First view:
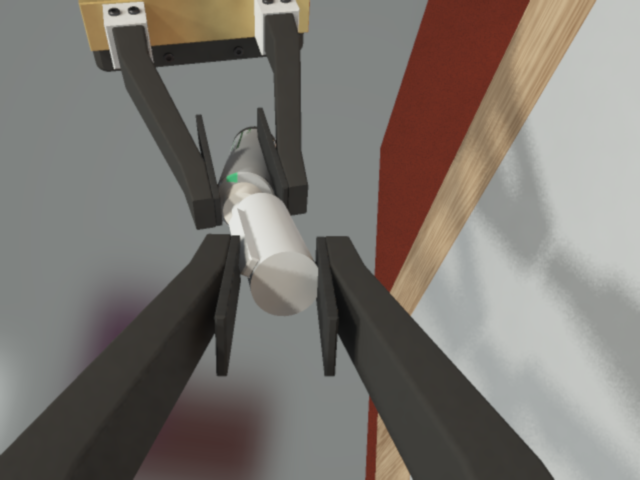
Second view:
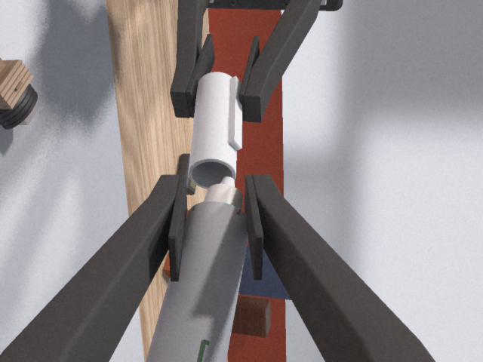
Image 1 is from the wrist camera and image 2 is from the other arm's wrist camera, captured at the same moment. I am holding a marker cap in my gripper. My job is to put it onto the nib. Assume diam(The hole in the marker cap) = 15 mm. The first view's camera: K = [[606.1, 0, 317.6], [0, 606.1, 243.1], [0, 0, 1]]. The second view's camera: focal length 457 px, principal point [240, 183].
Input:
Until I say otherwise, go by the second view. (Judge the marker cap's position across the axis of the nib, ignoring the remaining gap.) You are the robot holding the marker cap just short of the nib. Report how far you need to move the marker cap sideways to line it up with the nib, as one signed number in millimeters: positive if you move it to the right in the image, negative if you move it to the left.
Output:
+6.3 mm
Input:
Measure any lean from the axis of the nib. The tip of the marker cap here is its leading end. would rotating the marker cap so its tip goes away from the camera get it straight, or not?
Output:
yes
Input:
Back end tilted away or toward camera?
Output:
away
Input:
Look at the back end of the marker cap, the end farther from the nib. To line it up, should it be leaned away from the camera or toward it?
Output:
Toward it
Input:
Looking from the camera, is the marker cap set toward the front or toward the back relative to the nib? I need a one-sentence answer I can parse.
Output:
It is set toward the back.
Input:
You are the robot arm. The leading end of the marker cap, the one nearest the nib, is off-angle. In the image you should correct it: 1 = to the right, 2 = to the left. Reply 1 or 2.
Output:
2
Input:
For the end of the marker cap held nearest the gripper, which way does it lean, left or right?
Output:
left
